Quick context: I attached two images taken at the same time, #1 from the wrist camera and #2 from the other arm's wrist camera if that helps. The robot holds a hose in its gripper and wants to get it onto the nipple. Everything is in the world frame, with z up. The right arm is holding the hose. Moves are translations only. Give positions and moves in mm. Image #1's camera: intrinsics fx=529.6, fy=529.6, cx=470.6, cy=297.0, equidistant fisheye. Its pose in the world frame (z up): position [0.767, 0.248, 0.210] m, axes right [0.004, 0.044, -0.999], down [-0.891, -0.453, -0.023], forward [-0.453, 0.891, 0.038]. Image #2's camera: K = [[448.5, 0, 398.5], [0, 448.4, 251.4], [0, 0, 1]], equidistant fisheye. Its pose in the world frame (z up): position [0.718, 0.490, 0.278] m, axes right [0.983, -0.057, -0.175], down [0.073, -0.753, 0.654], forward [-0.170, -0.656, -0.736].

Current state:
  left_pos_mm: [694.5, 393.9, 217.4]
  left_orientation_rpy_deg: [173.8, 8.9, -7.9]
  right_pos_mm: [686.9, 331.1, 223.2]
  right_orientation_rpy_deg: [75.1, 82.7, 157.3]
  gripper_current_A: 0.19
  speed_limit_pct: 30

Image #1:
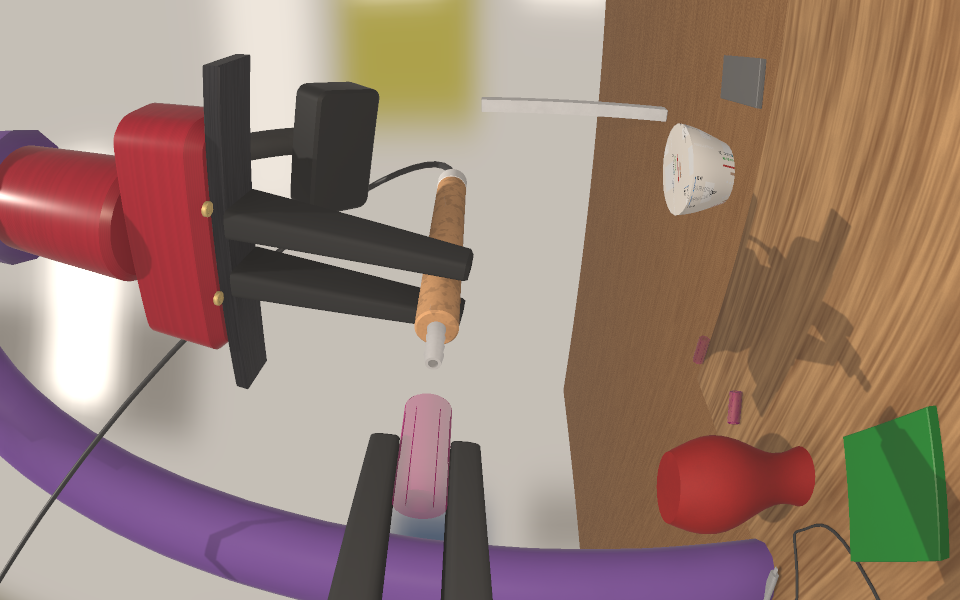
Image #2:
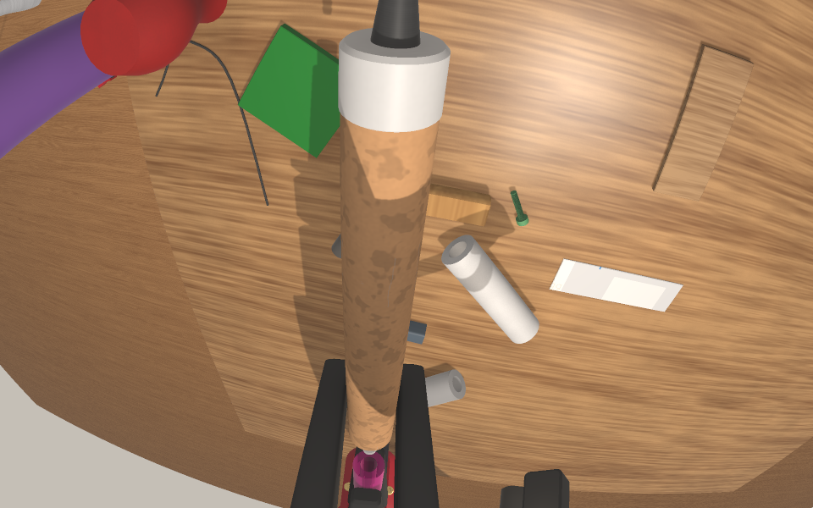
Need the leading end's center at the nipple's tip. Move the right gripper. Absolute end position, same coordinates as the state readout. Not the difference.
[689.1, 346.8, 223.7]
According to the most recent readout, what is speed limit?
30%
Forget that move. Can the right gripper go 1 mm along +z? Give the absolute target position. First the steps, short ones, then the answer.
Now at [686.9, 331.1, 223.2]
Move by [0.0, 0.0, 1.0]
x: 686.9 + 0.0 = 686.9
y: 331.1 + 0.0 = 331.1
z: 223.2 + 1.0 = 224.2
=> [686.9, 331.1, 224.2]
